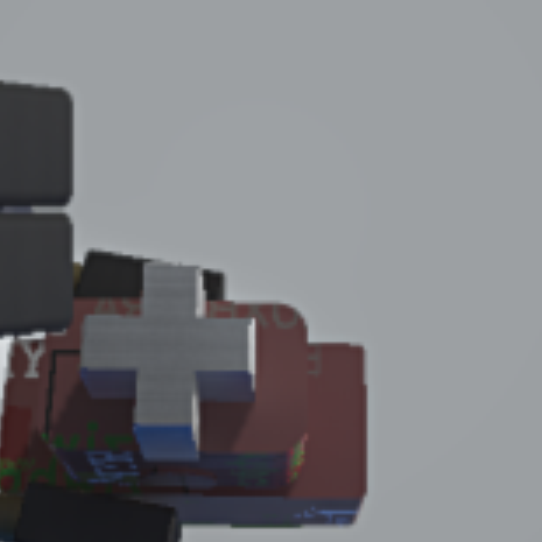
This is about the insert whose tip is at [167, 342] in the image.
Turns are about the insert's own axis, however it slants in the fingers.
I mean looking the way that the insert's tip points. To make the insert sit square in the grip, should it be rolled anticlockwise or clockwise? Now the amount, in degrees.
anticlockwise, 8.9°
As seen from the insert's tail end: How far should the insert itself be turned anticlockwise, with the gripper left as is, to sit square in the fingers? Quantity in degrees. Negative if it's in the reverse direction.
+8.9
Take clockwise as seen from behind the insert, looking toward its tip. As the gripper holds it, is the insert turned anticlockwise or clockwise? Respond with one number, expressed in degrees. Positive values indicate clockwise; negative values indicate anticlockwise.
+8.9
